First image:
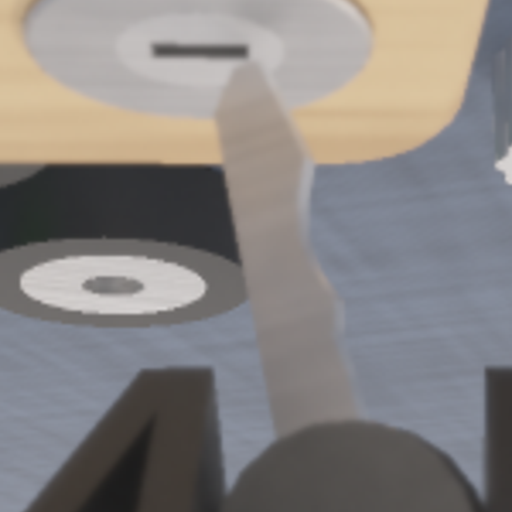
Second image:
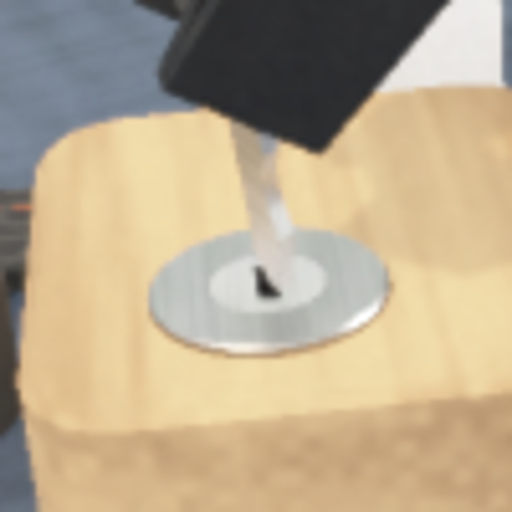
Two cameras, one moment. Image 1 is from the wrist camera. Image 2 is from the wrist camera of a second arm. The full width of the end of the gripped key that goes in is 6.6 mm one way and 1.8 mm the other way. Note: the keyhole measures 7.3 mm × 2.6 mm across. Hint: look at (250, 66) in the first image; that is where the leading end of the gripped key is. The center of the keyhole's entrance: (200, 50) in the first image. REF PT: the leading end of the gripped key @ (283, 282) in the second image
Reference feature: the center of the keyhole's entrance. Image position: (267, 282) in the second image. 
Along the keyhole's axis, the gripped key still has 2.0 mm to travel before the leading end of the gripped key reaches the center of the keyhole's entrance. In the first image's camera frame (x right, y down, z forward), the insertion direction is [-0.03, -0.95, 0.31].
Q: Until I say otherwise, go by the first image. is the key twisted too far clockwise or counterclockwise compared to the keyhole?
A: counterclockwise
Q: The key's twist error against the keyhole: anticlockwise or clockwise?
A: The twist error is anticlockwise.
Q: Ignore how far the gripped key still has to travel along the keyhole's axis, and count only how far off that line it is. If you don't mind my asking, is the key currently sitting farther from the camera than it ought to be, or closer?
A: closer
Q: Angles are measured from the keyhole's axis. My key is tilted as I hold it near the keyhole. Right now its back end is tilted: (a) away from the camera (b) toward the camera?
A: a
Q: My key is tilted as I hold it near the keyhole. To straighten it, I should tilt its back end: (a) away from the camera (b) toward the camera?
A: b
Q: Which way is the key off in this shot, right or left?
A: It's off to the right.
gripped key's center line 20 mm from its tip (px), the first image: (301, 324)
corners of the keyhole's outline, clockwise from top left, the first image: (150, 42), (248, 43), (249, 58), (152, 57)
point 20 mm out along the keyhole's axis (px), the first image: (197, 303)
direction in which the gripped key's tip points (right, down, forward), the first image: [-0.21, -0.96, 0.20]
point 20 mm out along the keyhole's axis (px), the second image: (251, 113)
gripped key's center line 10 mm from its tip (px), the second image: (268, 209)
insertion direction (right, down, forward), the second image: [0.10, 0.90, 0.43]
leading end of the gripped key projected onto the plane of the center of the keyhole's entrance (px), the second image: (284, 298)
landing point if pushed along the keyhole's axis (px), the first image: (250, 42)
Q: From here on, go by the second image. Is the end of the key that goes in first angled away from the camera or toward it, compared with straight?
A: away
